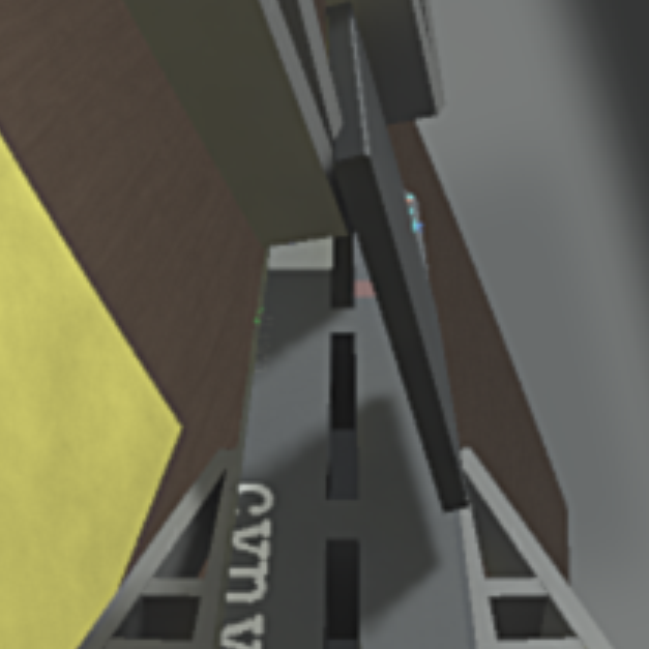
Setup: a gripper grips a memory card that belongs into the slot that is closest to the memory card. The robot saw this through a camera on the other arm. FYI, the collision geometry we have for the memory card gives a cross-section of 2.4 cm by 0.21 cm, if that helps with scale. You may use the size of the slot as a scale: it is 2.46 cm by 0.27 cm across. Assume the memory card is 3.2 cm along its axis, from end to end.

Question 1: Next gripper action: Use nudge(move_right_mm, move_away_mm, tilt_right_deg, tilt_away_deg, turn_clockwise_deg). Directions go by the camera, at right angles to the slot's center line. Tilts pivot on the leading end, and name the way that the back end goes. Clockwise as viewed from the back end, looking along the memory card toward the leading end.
nudge(-8.6, 4.4, 15, 8, 1)
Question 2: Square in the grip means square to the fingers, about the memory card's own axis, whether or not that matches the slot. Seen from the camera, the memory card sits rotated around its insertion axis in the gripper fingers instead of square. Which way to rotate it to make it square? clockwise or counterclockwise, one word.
clockwise
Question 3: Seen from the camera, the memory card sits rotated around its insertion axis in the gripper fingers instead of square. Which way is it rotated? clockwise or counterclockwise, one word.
counterclockwise
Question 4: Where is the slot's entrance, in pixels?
[342, 407]
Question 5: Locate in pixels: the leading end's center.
[440, 403]
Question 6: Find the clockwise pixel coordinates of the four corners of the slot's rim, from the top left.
[329, 332], [355, 332], [358, 499], [326, 499]
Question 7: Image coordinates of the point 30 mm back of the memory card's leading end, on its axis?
[350, 93]
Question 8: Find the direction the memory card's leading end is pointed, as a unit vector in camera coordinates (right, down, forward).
[0.26, 0.72, 0.65]
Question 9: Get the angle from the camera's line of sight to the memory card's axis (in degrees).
45.0°
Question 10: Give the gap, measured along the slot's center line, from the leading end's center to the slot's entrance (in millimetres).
4.3 mm
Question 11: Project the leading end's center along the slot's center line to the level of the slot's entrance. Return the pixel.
[437, 441]
